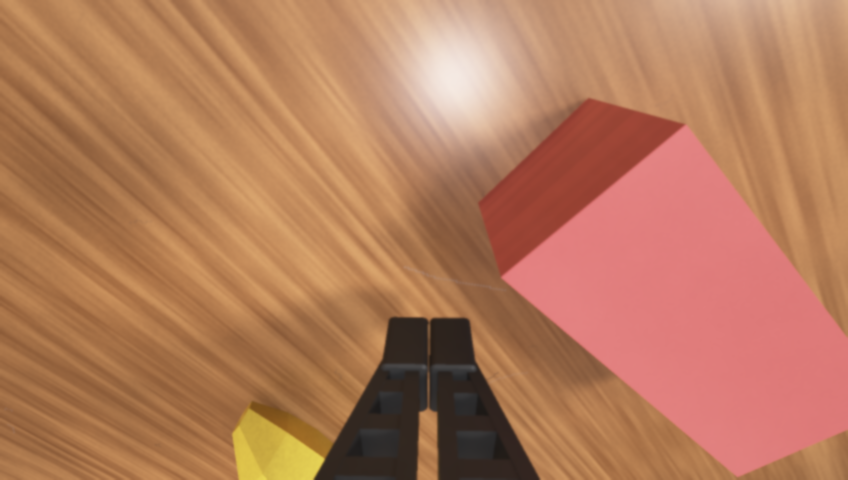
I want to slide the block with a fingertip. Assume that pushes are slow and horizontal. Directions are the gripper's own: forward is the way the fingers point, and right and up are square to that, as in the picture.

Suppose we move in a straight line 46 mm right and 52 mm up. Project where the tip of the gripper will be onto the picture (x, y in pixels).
(689, 119)

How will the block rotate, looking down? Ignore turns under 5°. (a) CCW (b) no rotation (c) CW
c

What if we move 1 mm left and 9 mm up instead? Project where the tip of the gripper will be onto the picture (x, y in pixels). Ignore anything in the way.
(423, 307)

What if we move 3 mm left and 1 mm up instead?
(414, 335)

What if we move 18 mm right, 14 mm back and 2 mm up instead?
(516, 377)
